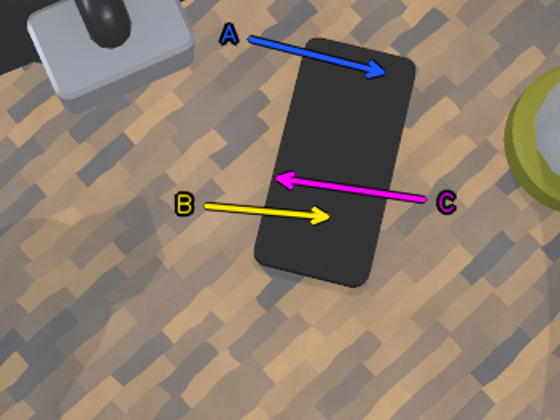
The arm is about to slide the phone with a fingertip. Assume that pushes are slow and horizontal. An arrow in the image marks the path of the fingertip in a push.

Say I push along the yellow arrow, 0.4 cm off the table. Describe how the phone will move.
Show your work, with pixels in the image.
The push goes from (206, 206) to (326, 216).
In the image, it goes mostly right.
The center of mass is at (335, 160).
The push's line passes below the center of mass.
Pushing right, below the center of mass, turns it counterclockwise.
Answer: It slides, and turns counterclockwise by about 25° (seen from above).
